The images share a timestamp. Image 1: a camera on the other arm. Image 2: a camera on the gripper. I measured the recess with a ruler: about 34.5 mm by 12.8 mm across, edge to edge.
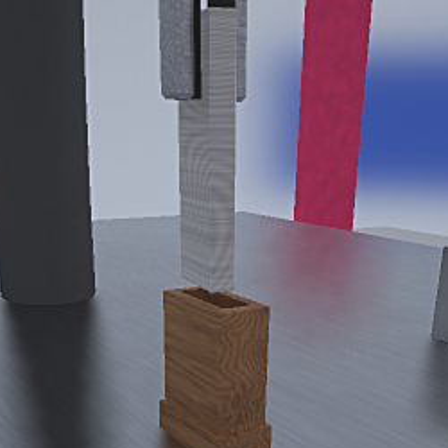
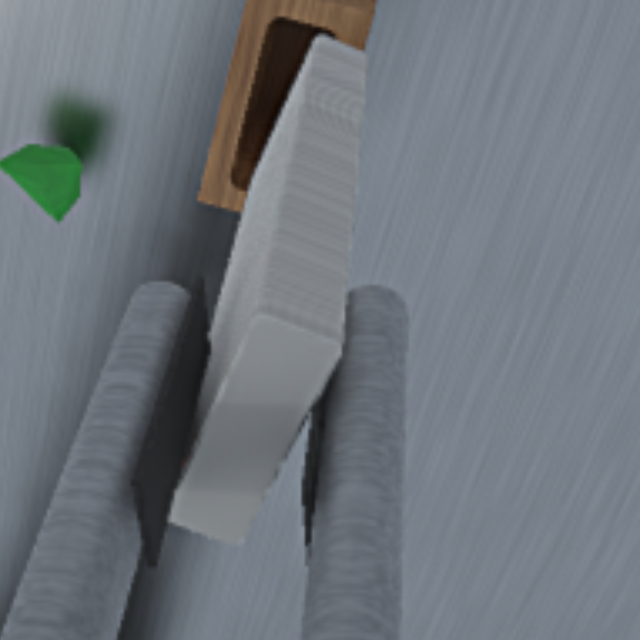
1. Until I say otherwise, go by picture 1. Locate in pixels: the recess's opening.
(214, 297)

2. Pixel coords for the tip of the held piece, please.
(206, 283)

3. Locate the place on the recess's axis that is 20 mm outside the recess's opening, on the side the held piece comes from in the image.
(214, 245)

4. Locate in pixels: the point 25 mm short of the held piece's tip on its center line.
(206, 215)

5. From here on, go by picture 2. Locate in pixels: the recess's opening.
(282, 111)

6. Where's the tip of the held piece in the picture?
(308, 121)

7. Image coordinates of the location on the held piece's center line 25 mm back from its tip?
(295, 184)

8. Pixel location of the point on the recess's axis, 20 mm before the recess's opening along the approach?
(269, 158)

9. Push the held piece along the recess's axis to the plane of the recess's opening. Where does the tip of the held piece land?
(311, 107)

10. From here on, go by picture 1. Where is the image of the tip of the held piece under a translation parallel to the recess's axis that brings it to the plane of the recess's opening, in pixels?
(206, 300)

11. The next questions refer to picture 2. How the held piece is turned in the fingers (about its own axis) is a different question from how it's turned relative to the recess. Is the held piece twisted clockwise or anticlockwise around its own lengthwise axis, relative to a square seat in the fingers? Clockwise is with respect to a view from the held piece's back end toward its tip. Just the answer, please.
clockwise

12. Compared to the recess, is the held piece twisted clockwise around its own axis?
yes

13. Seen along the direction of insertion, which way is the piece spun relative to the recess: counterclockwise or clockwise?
It's spun clockwise.

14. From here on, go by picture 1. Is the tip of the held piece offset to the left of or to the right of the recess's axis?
left

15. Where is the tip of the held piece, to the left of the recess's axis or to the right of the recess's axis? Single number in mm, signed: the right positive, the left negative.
-3

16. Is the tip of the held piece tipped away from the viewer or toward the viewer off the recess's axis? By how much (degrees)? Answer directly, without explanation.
0°
